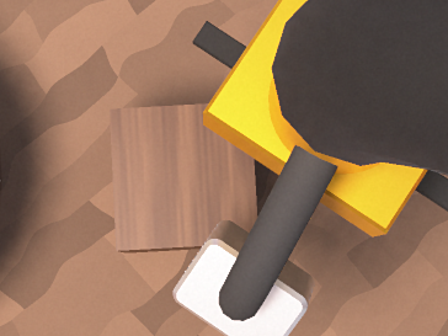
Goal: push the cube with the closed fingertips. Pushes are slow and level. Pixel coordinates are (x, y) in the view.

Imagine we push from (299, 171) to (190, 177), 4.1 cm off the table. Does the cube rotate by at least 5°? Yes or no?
No
